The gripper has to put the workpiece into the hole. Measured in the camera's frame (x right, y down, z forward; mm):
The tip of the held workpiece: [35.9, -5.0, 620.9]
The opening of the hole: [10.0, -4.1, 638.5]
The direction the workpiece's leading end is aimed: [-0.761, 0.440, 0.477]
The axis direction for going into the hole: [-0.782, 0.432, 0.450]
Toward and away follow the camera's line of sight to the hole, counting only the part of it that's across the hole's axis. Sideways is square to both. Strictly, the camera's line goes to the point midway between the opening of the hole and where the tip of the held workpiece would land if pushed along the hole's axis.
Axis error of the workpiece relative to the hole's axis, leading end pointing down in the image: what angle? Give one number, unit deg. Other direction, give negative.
1.0
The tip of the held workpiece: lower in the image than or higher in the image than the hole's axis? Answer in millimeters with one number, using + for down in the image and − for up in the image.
11.8
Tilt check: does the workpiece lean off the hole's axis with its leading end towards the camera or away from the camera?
Away
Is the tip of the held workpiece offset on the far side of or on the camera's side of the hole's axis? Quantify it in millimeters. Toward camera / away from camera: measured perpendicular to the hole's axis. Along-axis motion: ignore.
Camera's side, 5.1 mm
